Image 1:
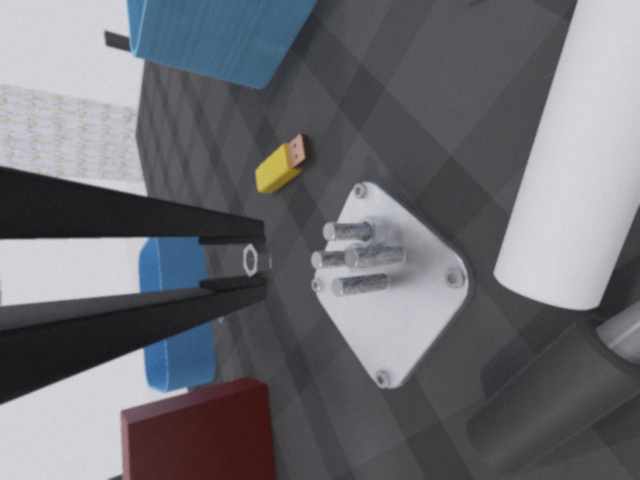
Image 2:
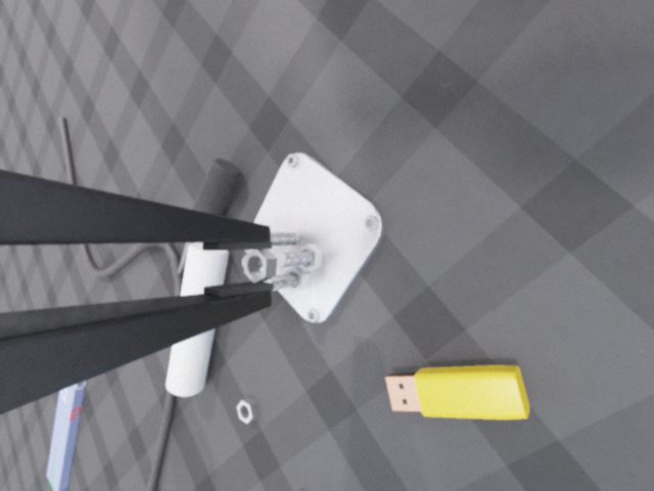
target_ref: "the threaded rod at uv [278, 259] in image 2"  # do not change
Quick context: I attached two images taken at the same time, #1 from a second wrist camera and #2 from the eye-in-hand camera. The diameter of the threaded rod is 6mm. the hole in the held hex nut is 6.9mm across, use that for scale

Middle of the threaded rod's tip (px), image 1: [316, 260]
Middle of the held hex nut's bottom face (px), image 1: [264, 259]
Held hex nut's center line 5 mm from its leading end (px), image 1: [250, 260]
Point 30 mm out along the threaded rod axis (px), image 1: [229, 265]
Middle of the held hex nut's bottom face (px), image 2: [266, 264]
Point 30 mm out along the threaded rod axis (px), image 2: [210, 265]
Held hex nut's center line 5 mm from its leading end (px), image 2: [255, 265]
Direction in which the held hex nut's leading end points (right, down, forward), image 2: [0.58, -0.02, 0.81]
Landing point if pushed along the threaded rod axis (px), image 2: [296, 262]
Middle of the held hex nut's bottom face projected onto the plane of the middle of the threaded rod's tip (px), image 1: [302, 257]
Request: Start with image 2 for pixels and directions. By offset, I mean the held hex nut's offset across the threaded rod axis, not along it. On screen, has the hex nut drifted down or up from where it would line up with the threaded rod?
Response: Down
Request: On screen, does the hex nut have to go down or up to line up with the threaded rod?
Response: Up
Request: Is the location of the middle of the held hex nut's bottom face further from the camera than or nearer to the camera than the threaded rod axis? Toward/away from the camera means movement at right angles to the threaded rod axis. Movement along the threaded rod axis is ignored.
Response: Nearer
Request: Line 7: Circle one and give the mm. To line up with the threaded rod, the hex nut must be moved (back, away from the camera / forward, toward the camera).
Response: Back, away from the camera, 8.4 mm
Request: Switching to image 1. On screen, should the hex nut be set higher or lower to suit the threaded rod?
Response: lower
